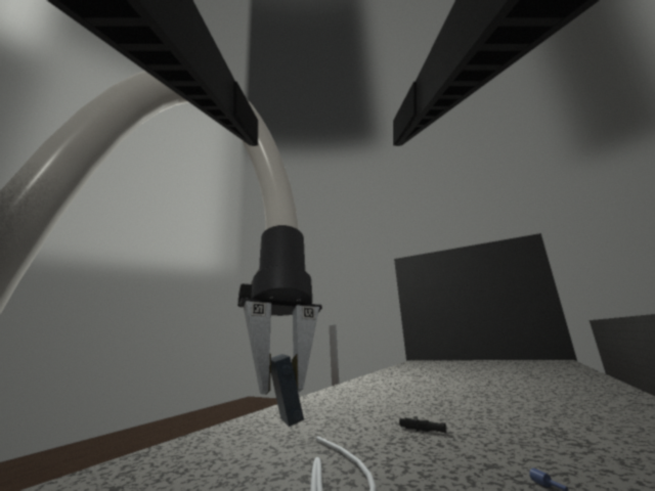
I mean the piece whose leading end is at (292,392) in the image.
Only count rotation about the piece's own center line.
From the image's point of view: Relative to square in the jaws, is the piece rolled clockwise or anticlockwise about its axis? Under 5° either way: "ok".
Anticlockwise

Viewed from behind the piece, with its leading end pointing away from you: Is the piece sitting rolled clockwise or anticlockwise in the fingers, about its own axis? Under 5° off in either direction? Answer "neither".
Clockwise
